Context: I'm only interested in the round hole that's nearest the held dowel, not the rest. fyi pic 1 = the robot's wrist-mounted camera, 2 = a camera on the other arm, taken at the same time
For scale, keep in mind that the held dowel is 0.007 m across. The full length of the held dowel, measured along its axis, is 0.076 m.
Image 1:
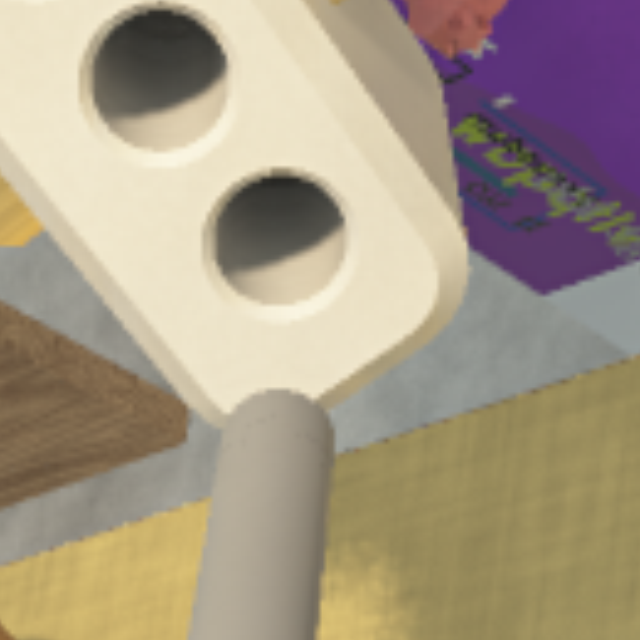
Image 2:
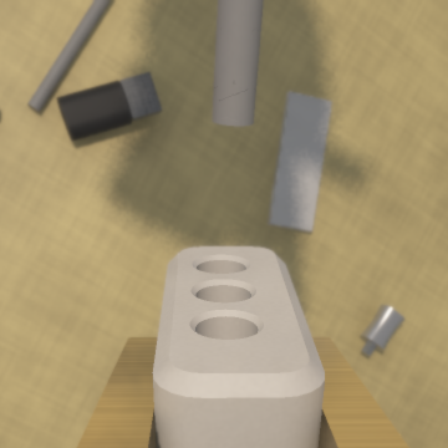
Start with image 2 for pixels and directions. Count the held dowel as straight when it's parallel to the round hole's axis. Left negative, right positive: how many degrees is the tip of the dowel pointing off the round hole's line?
-3°
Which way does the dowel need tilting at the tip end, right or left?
Right
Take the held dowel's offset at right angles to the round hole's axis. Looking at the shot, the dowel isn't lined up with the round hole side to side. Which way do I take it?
Left
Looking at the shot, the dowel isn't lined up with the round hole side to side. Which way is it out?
Right
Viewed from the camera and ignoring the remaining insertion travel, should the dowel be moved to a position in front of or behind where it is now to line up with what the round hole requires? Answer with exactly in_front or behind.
in_front
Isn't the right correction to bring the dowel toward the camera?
Yes
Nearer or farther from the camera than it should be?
farther
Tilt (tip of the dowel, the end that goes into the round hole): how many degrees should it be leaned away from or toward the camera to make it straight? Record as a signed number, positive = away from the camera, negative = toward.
-3°
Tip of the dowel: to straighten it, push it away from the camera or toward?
Toward
